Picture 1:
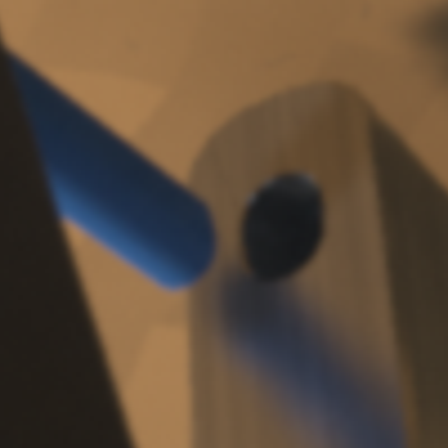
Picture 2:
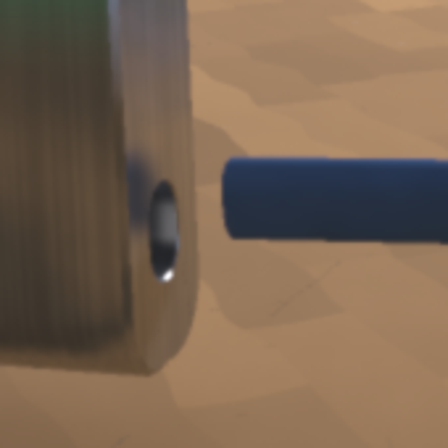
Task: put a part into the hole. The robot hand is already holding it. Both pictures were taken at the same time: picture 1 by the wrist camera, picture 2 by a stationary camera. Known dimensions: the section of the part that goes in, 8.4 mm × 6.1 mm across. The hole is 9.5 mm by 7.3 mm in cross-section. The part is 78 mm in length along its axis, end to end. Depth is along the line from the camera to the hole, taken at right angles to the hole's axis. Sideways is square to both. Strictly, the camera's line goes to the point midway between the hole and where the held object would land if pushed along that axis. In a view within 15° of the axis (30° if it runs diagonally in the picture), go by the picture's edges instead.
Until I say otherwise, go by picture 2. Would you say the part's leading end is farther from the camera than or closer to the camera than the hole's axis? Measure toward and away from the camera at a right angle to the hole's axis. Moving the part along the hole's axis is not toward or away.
Farther
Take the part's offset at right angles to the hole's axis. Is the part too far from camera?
Yes
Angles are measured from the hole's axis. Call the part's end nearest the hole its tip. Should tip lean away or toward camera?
away
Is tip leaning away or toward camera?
toward
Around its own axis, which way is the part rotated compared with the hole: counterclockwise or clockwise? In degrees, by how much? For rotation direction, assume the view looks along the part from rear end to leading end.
9 degrees counterclockwise
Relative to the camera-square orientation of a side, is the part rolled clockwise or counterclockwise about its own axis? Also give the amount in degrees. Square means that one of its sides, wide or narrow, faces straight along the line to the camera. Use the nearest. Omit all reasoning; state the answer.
24 degrees counterclockwise
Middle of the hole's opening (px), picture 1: [281, 226]
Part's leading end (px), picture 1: [185, 245]
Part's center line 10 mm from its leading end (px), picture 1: [108, 187]
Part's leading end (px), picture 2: [230, 197]
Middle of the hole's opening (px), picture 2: [164, 230]
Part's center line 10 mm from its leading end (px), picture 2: [328, 199]
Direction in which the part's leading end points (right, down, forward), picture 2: [-0.97, 0.02, 0.25]
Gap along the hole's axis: 4.6 mm
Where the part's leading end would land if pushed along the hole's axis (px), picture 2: [186, 195]
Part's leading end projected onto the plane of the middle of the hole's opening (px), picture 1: [214, 271]
